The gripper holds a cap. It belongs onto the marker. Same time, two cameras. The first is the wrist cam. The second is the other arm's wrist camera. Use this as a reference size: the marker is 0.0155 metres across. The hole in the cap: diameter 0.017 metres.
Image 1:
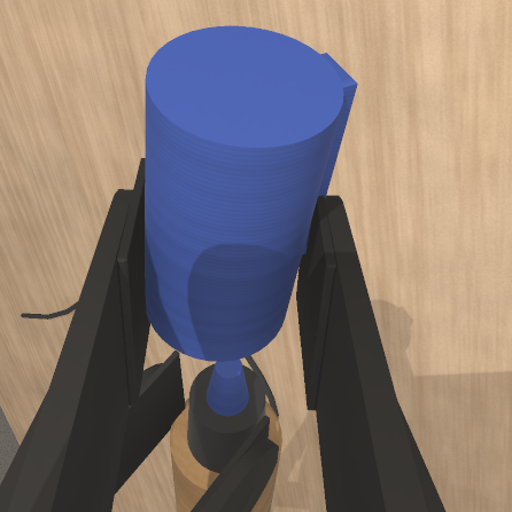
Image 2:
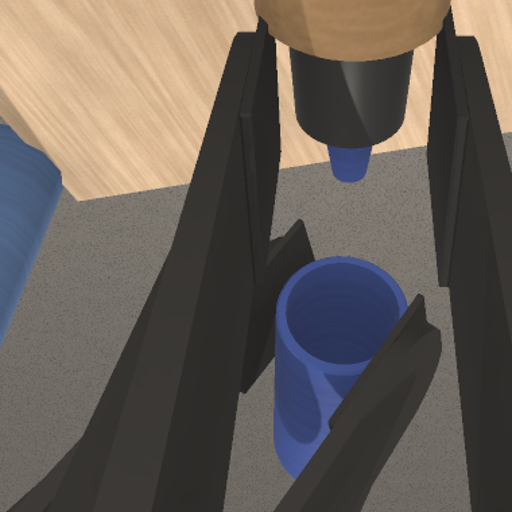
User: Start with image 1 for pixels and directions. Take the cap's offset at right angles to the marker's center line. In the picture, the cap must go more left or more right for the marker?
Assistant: More right
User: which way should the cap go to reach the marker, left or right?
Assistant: right
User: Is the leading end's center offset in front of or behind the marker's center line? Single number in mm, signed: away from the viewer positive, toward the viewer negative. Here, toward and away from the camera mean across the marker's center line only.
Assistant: -3.8
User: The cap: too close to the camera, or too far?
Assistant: Too close
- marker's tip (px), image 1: [228, 366]
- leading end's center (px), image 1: [216, 299]
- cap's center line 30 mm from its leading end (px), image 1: [237, 140]
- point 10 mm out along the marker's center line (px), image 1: [230, 334]
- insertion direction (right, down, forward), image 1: [-0.02, 0.70, 0.71]
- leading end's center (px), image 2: [343, 310]
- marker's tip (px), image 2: [349, 170]
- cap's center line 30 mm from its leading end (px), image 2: [331, 409]
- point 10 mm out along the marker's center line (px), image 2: [348, 220]
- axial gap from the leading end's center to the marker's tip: 25.0 mm
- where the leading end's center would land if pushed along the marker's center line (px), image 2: [344, 194]
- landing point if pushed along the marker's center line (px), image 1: [215, 386]
